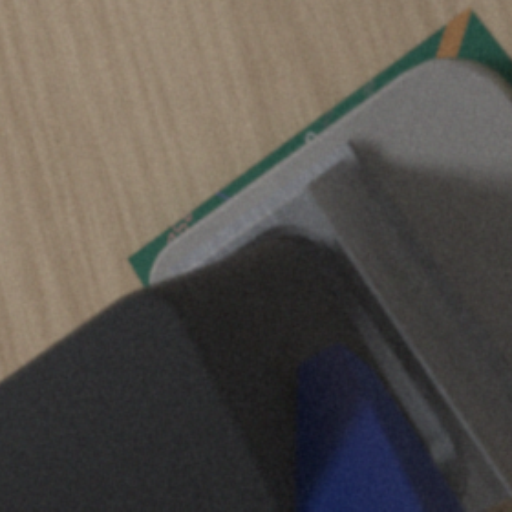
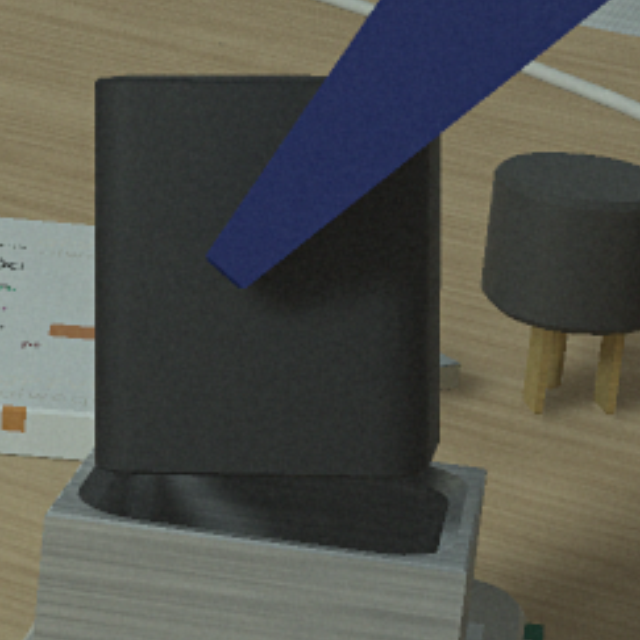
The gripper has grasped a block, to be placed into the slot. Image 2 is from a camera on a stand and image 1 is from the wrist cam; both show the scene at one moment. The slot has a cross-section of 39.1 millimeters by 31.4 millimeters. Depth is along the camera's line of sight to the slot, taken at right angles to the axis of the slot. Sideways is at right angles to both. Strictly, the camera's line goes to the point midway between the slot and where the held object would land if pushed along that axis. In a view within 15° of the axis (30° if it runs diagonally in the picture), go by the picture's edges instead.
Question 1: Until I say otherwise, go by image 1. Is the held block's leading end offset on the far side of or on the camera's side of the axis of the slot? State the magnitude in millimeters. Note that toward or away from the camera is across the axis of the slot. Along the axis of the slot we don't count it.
0.5 mm to the camera's side
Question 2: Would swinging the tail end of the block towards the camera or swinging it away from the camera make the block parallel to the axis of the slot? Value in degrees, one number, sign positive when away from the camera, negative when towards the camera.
9
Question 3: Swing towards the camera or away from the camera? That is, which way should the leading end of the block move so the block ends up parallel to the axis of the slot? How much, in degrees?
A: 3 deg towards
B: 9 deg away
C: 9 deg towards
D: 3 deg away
C
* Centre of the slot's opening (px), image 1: (297, 396)
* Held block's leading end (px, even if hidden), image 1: (283, 401)
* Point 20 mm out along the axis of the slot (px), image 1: (243, 473)
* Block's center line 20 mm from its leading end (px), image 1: (231, 452)
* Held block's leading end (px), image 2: (272, 455)
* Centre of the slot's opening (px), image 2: (278, 488)
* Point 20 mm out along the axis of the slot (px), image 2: (296, 323)
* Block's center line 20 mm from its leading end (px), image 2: (272, 284)
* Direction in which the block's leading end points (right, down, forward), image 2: [0.00, 1.00, 0.07]
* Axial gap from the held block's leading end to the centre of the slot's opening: 3.8 mm
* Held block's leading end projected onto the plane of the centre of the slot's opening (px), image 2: (268, 487)
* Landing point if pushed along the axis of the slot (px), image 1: (292, 389)
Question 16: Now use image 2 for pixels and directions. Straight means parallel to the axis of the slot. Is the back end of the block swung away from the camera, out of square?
Yes
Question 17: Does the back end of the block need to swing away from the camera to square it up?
No
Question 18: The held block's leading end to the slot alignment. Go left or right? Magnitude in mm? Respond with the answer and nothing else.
1.1 mm right
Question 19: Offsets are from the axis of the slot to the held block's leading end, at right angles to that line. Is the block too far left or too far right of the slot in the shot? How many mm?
Left, 1.1 mm
